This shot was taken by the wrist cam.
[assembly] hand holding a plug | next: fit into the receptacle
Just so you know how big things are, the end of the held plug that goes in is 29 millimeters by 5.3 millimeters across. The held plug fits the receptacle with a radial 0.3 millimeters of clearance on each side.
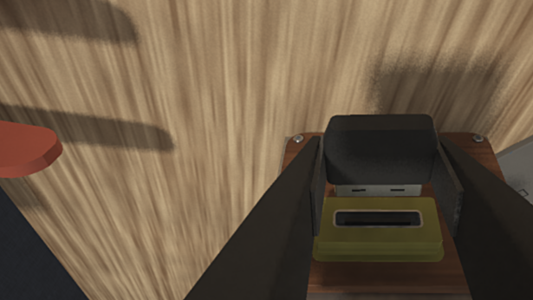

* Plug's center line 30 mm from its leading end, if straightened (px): (382, 123)
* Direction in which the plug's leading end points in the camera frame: [0.02, 0.72, 0.70]
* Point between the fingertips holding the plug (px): (377, 154)
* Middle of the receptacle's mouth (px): (377, 218)
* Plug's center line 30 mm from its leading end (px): (380, 123)
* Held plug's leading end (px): (377, 190)

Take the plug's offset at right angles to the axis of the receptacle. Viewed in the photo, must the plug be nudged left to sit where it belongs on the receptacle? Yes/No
No

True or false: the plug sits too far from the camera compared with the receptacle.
True

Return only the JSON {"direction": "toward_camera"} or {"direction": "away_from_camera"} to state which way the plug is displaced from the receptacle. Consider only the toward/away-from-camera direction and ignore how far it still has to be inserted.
{"direction": "away_from_camera"}
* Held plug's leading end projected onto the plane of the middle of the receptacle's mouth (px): (376, 206)
